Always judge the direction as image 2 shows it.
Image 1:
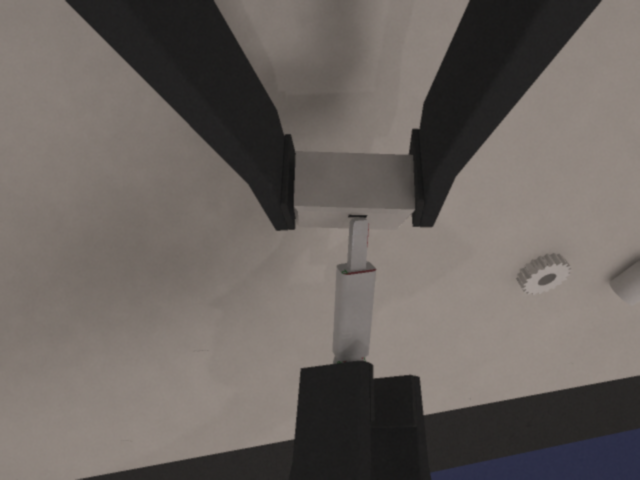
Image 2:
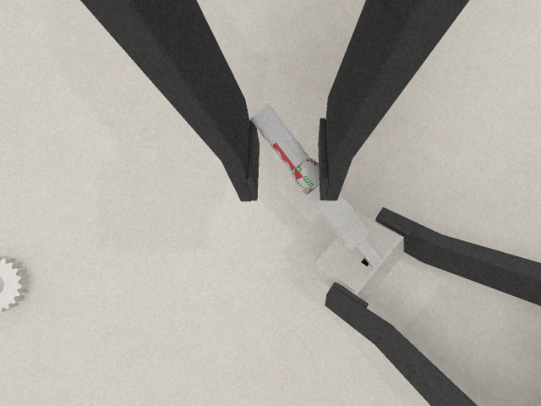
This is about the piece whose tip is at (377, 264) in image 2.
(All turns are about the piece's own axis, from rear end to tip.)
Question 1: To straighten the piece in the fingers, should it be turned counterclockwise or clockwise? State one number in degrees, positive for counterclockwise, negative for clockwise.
-18
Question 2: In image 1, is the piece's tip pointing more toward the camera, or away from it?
Toward
